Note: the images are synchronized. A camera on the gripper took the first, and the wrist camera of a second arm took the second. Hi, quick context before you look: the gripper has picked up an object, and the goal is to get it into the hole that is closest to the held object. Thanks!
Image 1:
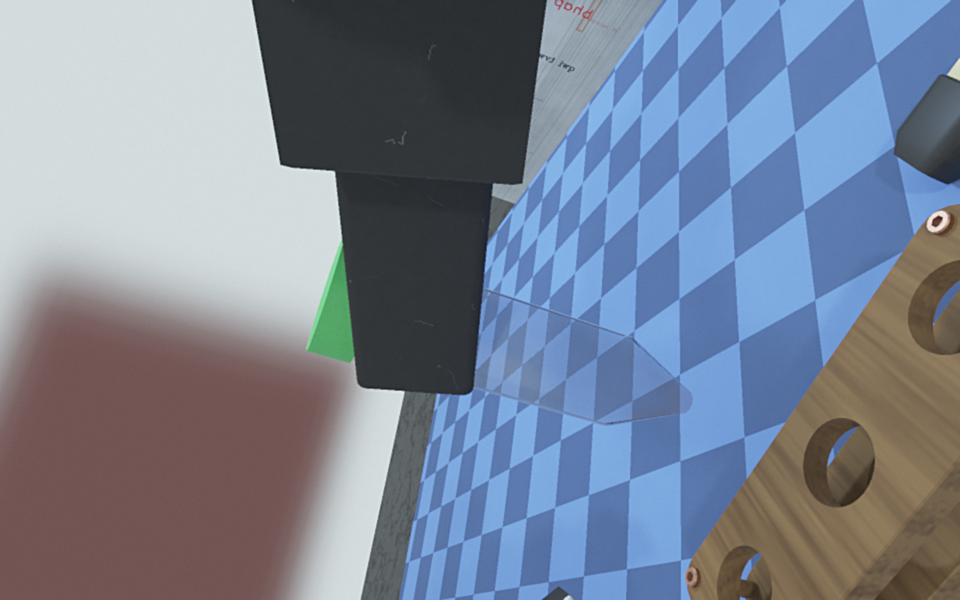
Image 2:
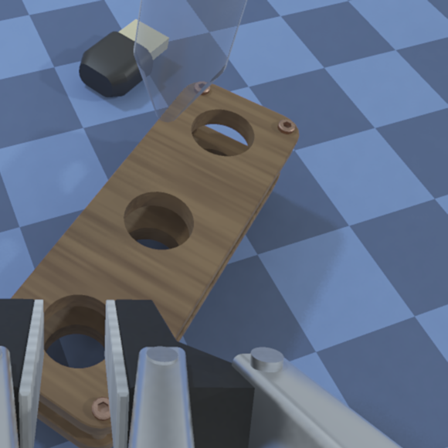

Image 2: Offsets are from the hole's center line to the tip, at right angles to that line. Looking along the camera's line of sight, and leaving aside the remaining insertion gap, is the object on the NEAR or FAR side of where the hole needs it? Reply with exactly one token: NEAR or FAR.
FAR
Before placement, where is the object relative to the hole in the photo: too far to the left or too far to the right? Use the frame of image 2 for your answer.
It's too far to the left.
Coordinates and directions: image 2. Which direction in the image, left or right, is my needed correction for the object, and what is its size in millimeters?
Right, 4.2 mm
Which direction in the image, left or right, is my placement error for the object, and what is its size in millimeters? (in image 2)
Left, 4.2 mm
